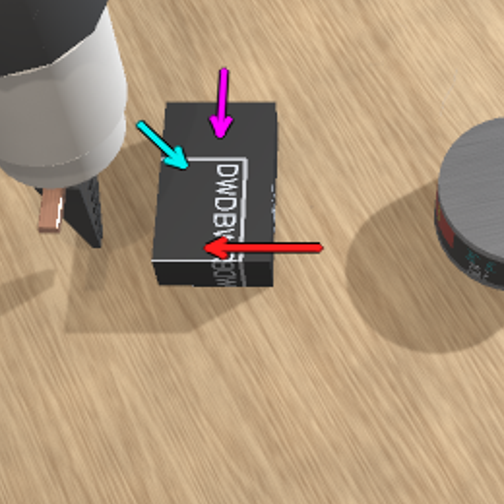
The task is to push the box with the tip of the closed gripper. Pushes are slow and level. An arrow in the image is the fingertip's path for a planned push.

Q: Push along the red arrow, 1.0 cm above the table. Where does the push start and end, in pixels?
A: From (319, 248) to (208, 247)

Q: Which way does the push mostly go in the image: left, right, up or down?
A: left

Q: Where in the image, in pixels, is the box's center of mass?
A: (218, 192)

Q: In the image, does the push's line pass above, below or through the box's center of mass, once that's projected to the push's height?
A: Below it

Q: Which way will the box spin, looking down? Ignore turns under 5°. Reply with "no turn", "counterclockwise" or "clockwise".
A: clockwise
